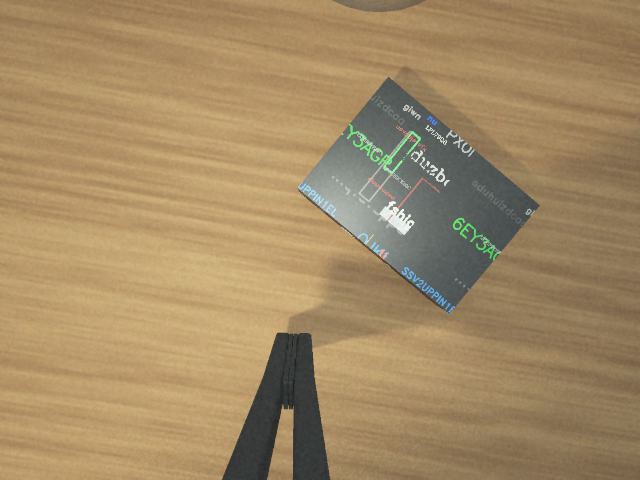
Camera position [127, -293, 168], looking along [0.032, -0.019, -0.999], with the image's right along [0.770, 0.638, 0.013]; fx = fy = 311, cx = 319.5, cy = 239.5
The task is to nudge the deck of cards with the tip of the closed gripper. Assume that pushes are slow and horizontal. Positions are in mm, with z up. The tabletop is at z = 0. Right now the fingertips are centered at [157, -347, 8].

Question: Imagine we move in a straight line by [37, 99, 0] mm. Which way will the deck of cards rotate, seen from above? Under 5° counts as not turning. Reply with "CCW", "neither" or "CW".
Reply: CCW
